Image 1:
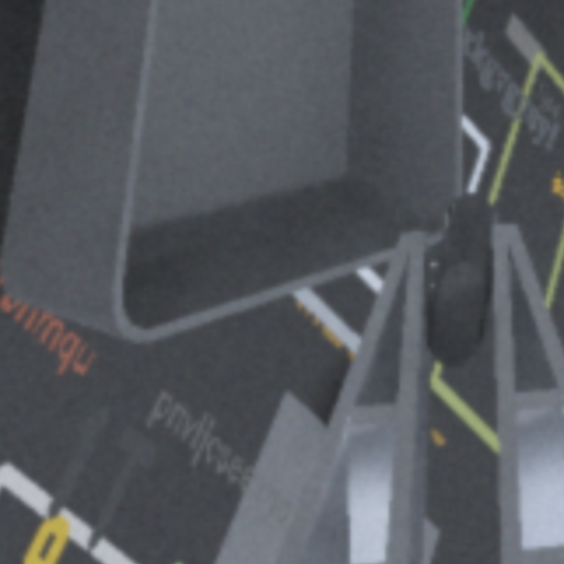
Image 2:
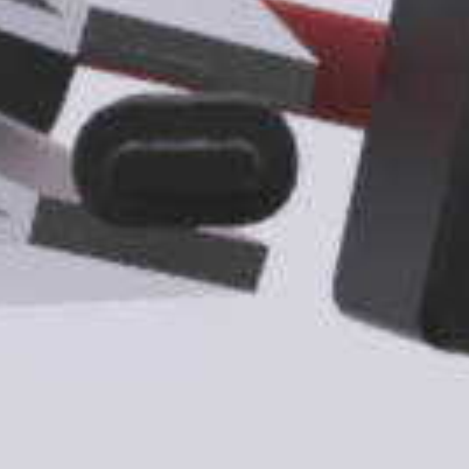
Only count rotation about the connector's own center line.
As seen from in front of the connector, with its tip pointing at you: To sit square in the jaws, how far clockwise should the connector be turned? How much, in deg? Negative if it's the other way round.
16

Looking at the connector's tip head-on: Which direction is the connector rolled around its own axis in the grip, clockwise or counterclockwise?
counterclockwise
